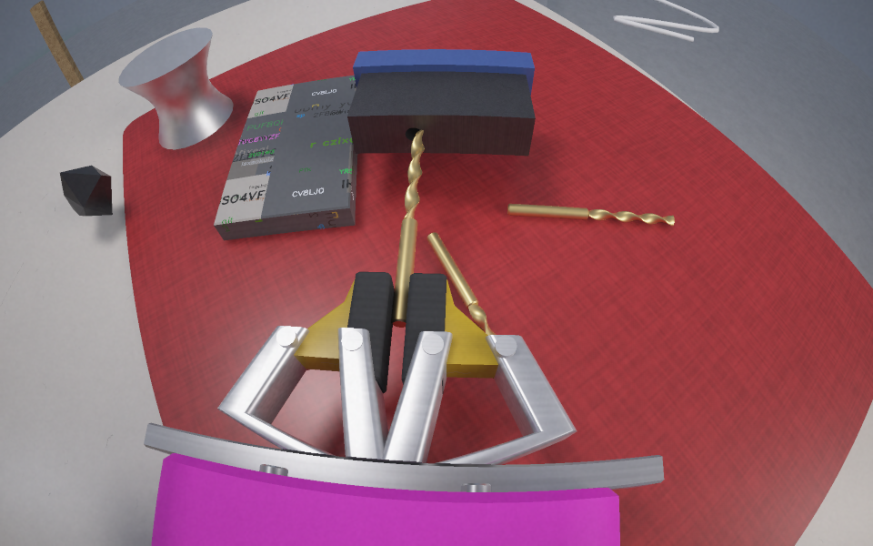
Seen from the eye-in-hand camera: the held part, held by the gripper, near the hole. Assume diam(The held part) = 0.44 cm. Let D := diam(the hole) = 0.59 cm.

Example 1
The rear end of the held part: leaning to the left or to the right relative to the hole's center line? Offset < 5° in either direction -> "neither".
neither

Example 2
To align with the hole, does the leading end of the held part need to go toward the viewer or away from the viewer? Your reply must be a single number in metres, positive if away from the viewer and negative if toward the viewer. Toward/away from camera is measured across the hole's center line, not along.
0.0012

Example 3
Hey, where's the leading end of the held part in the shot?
[419, 134]

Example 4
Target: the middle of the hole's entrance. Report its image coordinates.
[413, 134]

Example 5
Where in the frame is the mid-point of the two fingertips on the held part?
[402, 285]

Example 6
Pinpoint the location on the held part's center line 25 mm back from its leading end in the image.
[413, 188]

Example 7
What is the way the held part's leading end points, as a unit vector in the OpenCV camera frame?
[0.04, -0.85, 0.53]

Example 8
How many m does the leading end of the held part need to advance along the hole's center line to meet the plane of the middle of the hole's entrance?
0.0010 m

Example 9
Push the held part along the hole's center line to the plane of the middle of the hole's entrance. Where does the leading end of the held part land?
[419, 132]

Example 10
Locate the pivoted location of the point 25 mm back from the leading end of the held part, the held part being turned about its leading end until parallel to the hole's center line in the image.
[413, 188]
